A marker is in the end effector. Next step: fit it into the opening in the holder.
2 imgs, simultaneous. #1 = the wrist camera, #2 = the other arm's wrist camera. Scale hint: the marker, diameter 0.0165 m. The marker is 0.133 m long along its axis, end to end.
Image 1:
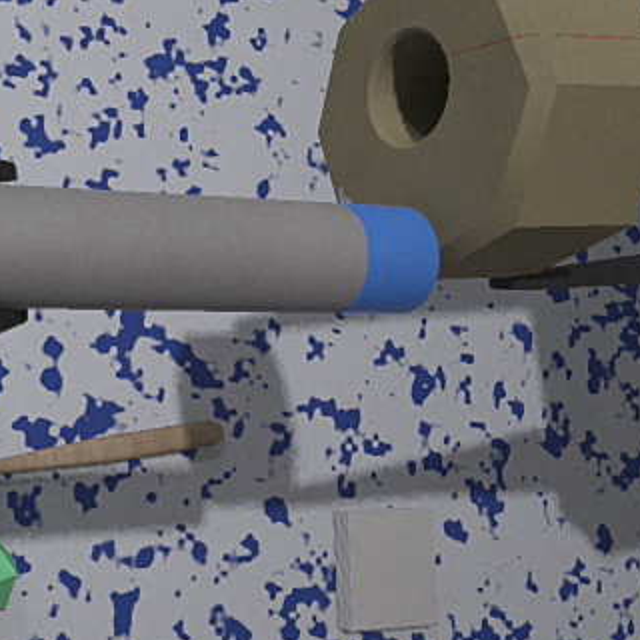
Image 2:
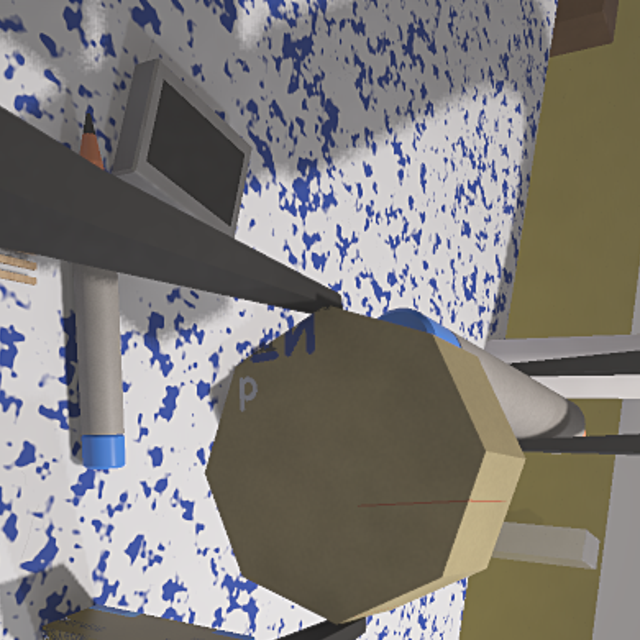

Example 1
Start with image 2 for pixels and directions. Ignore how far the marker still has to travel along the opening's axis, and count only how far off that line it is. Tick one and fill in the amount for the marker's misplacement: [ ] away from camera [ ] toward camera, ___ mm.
Away from camera, 7 mm
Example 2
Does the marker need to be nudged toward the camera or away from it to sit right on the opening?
Toward it
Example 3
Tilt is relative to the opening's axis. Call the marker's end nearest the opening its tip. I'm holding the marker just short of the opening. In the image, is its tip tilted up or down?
Up
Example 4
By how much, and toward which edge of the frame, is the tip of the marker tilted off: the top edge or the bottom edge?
2.2° toward the top edge
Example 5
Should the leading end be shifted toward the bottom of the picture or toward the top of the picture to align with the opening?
down
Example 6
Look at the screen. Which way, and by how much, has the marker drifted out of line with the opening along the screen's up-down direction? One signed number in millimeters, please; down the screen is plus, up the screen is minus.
-26 mm
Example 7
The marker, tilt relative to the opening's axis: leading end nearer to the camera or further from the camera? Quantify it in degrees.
further, 3.6°
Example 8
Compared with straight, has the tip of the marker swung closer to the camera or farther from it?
farther
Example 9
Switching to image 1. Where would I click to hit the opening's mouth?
(406, 88)
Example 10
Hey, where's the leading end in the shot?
(403, 260)
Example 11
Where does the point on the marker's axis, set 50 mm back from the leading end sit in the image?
(106, 250)
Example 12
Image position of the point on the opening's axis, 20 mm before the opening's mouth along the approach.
(291, 85)
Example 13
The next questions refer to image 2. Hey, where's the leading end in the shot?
(394, 349)
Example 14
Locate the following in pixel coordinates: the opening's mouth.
(391, 490)
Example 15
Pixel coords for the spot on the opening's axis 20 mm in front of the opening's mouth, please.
(432, 492)
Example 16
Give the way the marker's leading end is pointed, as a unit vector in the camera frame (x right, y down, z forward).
[-0.54, -0.07, -0.84]
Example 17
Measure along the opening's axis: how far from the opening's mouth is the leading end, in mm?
2 mm
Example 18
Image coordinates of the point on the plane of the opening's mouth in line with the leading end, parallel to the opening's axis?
(390, 347)
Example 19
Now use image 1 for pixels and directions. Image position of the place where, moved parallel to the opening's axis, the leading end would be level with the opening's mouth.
(414, 260)
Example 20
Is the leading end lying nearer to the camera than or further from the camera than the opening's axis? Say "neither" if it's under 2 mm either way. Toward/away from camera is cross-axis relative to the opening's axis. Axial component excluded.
nearer
